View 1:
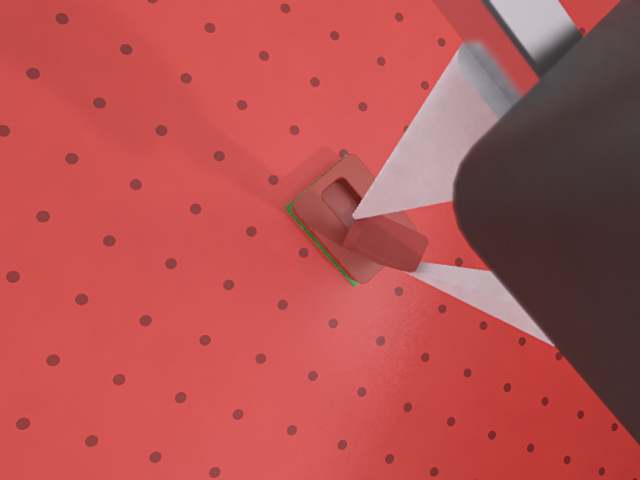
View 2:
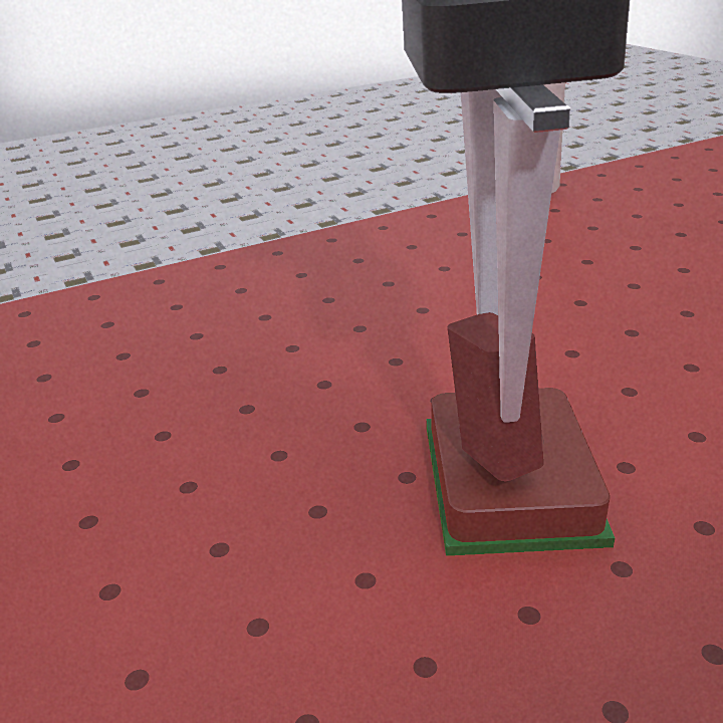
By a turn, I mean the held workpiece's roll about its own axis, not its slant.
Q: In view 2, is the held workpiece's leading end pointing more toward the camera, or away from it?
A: away
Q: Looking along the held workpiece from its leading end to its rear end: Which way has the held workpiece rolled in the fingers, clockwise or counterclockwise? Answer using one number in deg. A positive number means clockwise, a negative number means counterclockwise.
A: 22
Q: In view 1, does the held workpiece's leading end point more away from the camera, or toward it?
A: away
